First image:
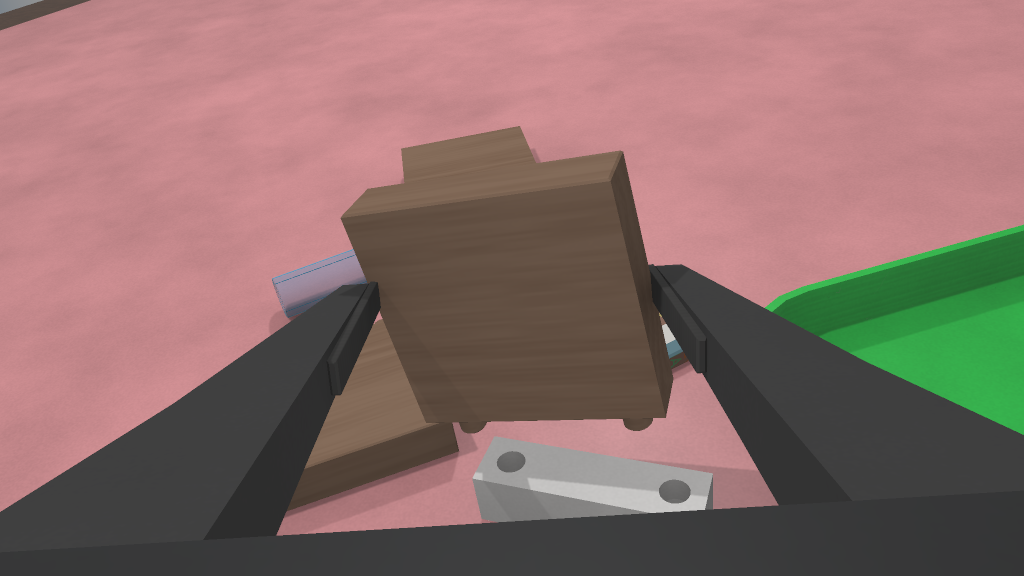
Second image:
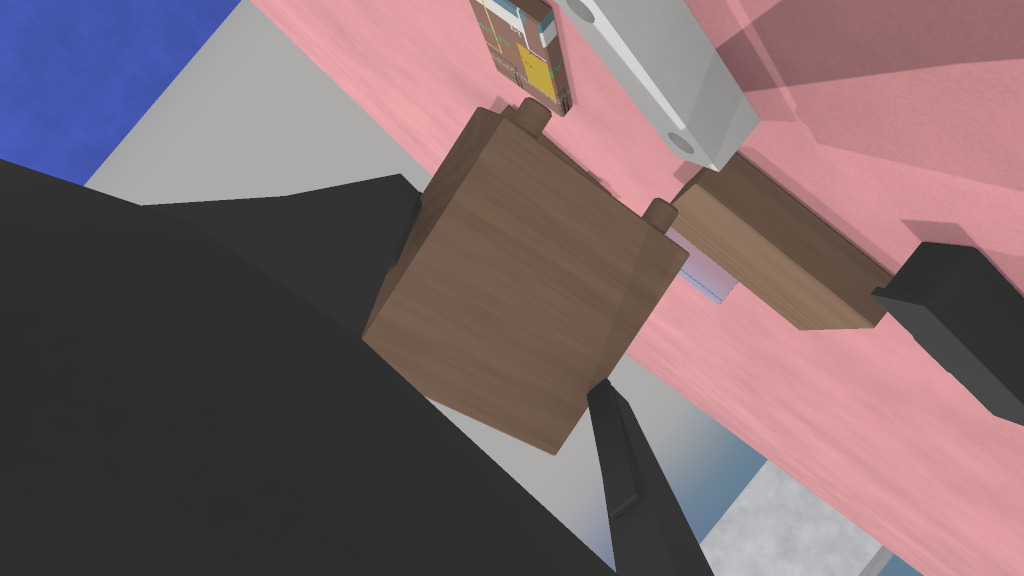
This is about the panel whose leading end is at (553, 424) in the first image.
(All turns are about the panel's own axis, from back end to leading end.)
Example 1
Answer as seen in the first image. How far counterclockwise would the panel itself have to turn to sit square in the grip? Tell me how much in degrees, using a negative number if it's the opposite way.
+19
